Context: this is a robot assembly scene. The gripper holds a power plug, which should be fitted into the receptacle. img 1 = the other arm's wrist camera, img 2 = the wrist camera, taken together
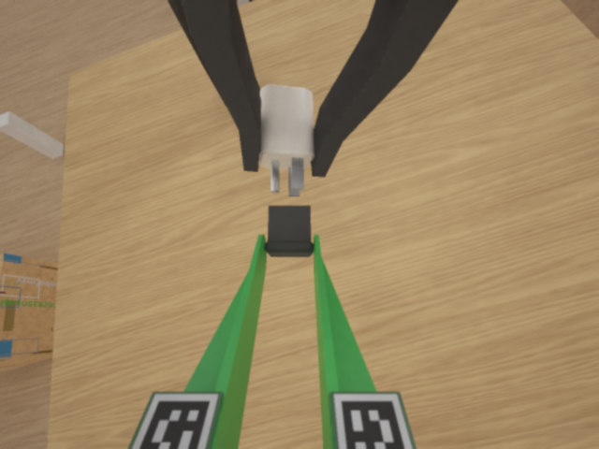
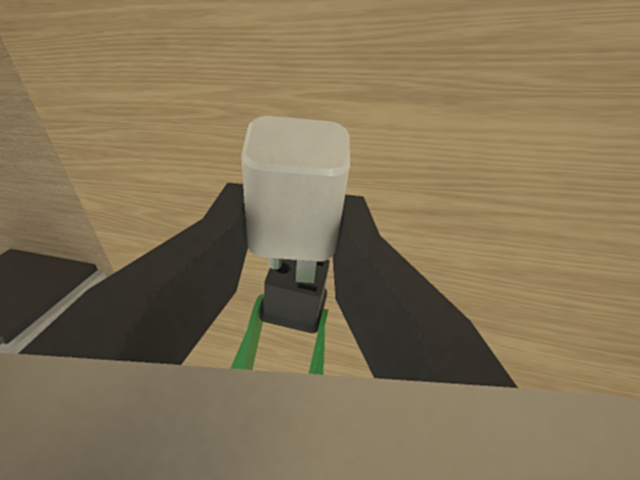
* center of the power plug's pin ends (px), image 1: [286, 193]
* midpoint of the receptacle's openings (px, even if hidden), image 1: [290, 210]
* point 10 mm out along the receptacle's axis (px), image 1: [290, 193]
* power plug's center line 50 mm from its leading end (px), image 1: [285, 106]
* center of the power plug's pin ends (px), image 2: [291, 265]
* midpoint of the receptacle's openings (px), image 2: [298, 271]
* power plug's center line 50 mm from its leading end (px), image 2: [297, 153]
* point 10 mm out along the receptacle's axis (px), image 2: [300, 253]
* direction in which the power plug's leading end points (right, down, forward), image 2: [-0.09, 0.65, 0.75]
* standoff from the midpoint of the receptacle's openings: 8 mm
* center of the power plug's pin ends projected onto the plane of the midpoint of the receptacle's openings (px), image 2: [289, 280]
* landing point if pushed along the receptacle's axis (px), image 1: [286, 207]
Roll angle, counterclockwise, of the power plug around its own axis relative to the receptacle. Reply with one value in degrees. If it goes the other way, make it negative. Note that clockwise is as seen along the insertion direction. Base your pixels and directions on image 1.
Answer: 11
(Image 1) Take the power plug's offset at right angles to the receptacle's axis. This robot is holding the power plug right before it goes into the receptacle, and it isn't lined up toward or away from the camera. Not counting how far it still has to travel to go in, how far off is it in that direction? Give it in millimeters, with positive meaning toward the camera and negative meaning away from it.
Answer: +5 mm
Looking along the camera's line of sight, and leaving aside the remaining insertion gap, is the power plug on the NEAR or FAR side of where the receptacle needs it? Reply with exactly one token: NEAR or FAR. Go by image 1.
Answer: NEAR
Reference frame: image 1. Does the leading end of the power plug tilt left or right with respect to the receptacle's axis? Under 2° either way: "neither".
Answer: neither
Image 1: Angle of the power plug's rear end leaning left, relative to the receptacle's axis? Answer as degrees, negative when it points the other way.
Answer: 1
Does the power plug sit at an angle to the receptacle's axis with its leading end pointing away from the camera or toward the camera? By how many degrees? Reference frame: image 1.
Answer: away, 3°
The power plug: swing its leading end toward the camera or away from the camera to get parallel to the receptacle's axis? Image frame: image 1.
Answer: toward
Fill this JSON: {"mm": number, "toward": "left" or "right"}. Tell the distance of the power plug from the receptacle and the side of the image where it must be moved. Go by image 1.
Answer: {"mm": 2, "toward": "right"}
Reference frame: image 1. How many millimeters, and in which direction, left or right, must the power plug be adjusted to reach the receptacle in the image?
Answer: 2 mm, right
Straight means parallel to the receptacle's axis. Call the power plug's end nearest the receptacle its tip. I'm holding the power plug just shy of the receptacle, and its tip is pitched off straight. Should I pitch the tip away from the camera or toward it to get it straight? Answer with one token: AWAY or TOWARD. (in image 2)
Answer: TOWARD
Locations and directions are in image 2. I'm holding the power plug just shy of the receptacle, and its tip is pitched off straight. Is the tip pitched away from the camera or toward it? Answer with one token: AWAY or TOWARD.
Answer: AWAY
